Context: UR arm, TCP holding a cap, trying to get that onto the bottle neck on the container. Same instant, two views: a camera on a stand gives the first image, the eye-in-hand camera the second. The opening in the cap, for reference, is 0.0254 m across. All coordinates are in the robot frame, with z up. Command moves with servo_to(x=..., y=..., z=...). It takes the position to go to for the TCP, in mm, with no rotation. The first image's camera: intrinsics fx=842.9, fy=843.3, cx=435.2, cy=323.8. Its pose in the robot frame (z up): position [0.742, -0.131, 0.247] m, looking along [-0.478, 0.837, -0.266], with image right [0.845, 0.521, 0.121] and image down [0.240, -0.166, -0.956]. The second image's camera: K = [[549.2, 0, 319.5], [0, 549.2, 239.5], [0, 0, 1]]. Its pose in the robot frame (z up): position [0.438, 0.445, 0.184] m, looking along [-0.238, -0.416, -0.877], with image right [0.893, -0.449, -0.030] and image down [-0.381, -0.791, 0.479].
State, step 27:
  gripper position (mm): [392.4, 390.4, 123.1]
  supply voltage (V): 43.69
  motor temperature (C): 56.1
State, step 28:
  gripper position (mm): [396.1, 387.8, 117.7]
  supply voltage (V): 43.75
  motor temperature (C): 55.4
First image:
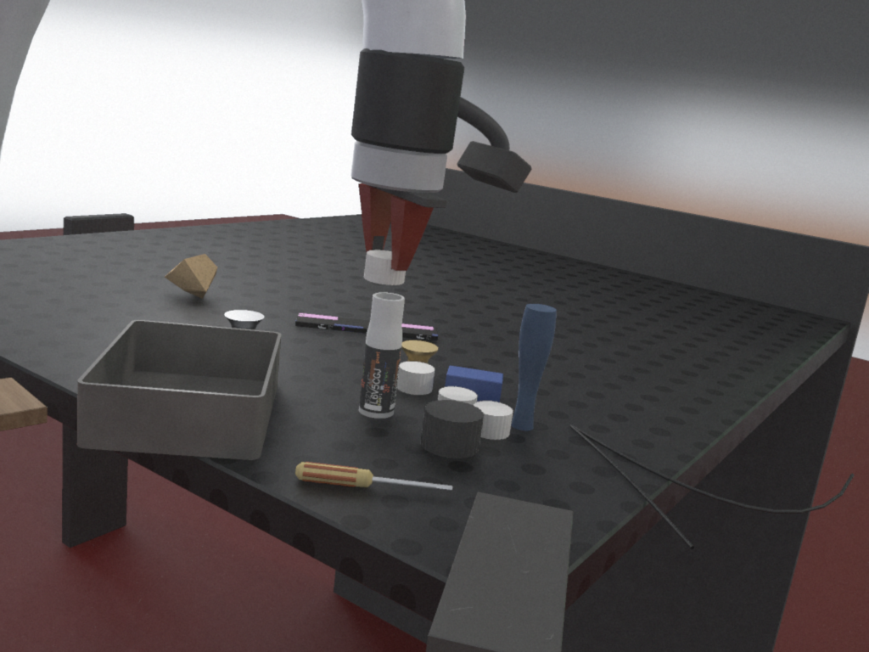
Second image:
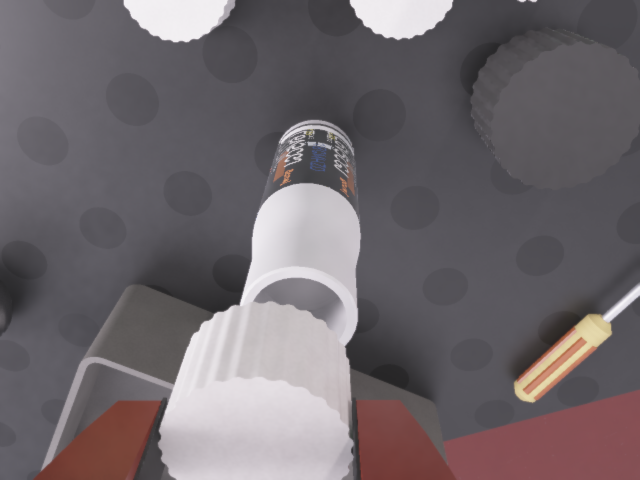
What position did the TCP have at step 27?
[392.4, 390.4, 123.1]
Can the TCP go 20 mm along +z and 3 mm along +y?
servo_to(x=396.1, y=390.8, z=137.7)
